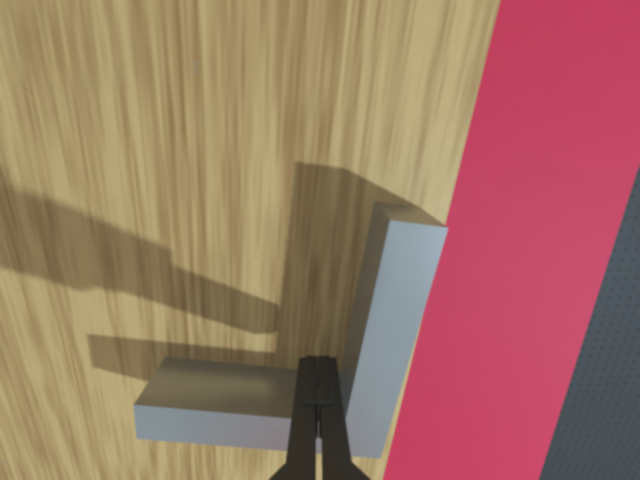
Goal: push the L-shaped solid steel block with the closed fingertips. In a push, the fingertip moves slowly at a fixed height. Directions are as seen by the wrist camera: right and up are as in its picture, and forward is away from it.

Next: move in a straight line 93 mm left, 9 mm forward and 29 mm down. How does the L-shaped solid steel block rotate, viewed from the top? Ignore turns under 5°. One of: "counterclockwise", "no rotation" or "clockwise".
counterclockwise

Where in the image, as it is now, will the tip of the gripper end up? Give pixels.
(141, 418)

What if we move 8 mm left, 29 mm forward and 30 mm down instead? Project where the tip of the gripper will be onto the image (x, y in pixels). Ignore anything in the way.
(305, 401)

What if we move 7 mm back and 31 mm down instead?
(317, 443)

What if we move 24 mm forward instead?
(318, 353)

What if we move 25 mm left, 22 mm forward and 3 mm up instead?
(273, 348)
